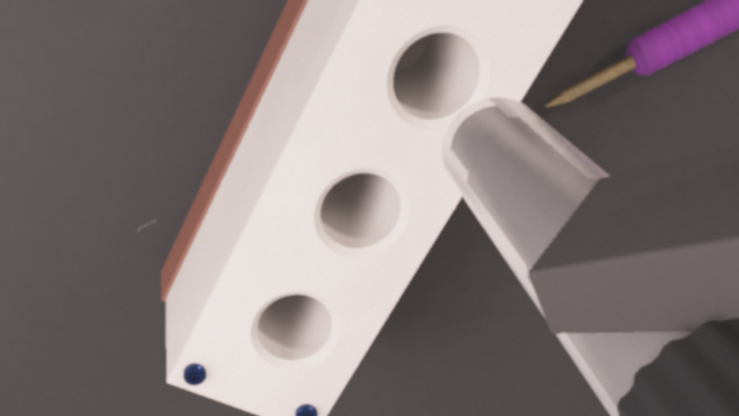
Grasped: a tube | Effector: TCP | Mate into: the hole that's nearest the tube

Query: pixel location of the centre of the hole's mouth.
(438, 78)
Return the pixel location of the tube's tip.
(489, 144)
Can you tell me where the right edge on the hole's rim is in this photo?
(481, 78)
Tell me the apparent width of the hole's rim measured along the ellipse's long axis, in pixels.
94
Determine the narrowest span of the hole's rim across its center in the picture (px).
81
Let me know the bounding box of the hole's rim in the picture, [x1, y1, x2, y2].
[394, 33, 482, 122]
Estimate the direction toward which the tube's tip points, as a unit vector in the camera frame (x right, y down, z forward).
[0.05, -0.46, 0.89]
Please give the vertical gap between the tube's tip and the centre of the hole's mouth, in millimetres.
49.3
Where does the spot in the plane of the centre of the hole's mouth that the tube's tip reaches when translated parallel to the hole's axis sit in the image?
(422, 74)
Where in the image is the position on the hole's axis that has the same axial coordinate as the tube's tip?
(510, 149)
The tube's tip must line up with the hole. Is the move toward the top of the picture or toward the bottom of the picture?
down
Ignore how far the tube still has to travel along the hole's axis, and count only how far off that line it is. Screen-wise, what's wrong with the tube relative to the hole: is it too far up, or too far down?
It's too far up on the screen.
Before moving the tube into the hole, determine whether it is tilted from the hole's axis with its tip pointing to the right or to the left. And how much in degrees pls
4.3° right
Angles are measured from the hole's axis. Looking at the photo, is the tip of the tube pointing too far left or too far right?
It's pointing too far right.
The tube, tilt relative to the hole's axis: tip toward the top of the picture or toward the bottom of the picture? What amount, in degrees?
2.9° down
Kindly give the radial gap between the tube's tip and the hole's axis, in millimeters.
3.8
